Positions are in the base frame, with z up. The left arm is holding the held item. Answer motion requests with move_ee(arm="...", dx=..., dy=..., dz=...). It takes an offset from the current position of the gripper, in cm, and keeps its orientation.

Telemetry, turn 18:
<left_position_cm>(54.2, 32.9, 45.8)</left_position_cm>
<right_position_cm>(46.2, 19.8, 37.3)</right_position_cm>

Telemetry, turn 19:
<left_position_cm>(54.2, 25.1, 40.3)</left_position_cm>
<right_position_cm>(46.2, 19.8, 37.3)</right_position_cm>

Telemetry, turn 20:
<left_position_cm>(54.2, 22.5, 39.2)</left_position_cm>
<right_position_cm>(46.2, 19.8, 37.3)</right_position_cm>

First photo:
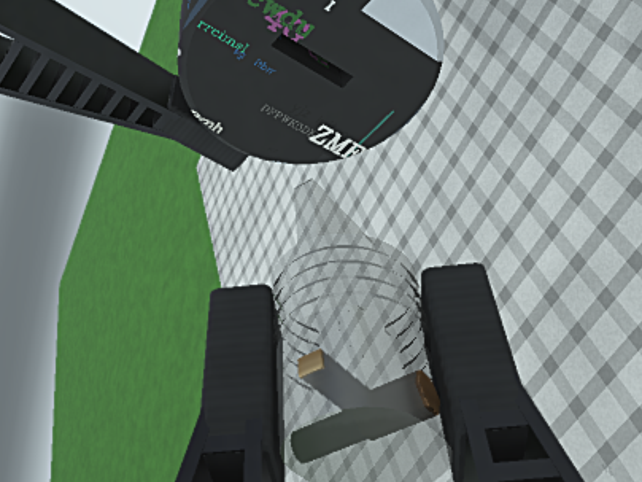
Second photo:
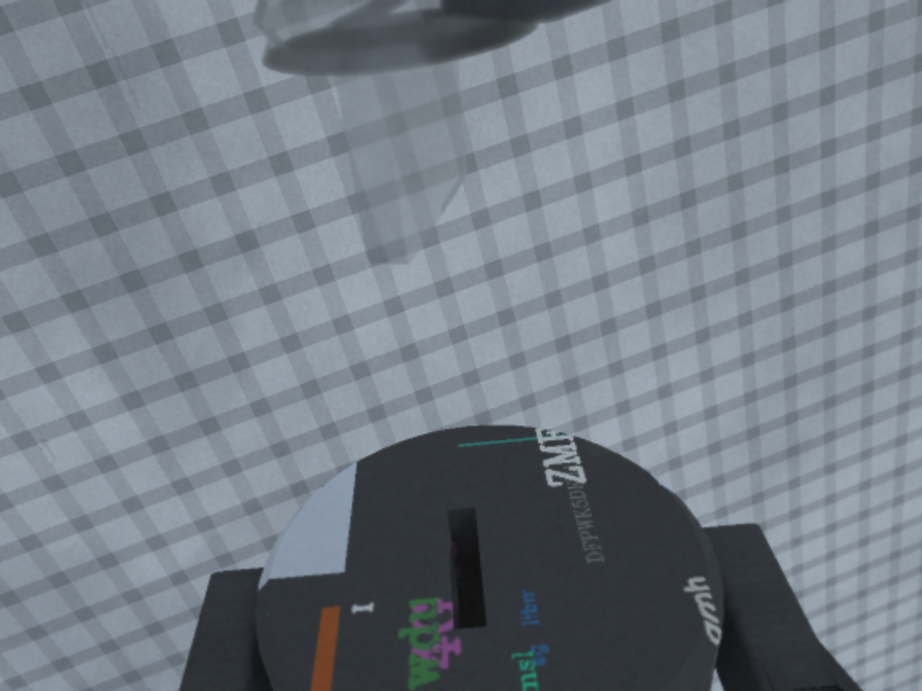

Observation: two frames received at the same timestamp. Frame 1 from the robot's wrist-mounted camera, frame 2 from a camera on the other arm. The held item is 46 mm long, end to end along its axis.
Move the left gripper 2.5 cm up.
move_ee(arm="left", dx=0.0, dy=0.0, dz=2.5)
